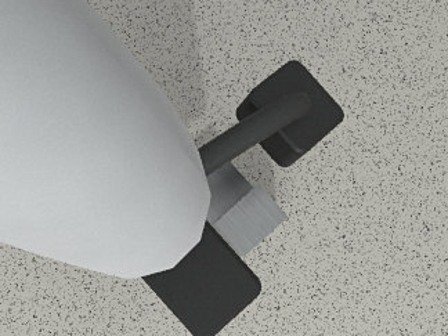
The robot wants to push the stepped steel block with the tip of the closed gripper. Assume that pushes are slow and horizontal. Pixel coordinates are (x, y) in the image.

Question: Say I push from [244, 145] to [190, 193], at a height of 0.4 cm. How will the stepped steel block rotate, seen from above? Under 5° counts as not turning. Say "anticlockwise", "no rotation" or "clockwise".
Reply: anticlockwise
